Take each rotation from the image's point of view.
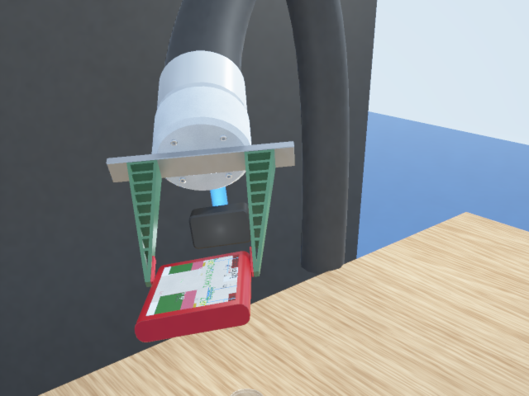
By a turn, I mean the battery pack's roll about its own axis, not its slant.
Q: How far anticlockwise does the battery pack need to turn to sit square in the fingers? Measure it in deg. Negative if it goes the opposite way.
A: -6
